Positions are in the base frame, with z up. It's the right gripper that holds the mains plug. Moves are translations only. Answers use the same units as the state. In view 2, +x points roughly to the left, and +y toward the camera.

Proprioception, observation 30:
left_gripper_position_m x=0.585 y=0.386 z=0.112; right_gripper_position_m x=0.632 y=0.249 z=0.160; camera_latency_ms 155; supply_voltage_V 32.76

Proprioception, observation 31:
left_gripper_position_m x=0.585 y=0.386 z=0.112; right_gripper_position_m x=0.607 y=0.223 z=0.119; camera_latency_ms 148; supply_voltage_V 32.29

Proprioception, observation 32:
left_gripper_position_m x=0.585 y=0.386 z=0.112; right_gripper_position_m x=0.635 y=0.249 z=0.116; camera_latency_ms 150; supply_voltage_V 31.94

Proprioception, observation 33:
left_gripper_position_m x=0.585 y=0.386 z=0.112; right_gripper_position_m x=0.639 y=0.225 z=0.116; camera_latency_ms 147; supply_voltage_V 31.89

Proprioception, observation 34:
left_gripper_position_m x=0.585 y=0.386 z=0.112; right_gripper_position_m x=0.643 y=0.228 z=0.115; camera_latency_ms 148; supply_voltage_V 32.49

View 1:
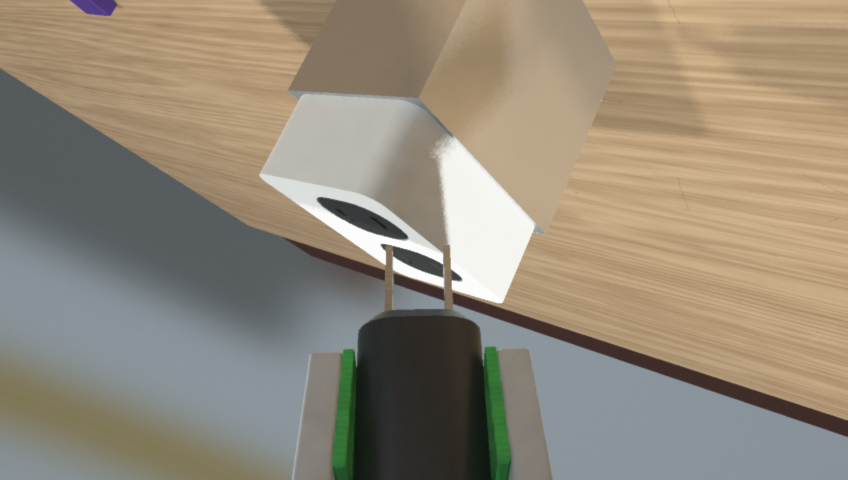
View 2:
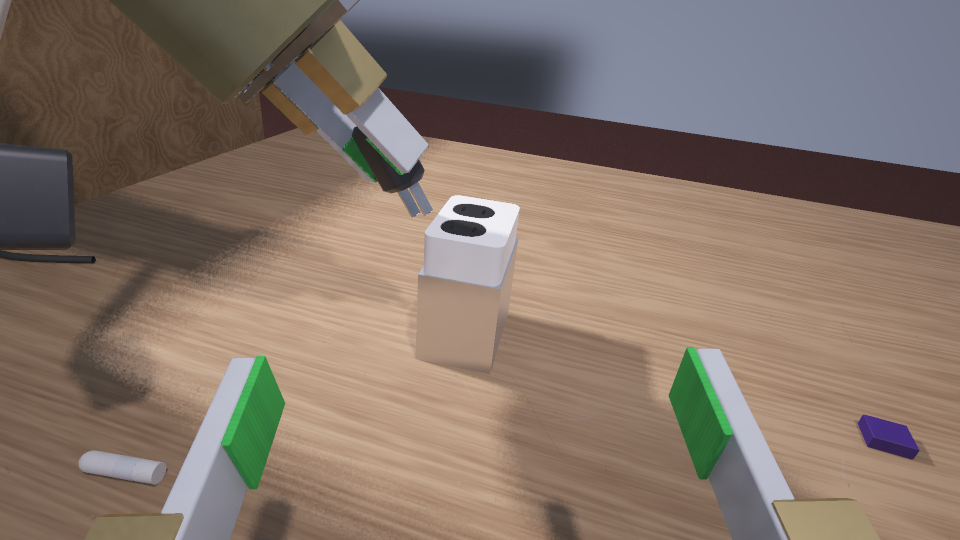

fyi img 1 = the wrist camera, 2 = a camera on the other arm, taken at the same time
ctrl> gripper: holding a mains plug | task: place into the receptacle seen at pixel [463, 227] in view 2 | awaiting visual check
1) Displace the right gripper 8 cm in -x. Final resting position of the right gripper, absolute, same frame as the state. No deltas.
x=0.563 y=0.228 z=0.115
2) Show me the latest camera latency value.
148 ms
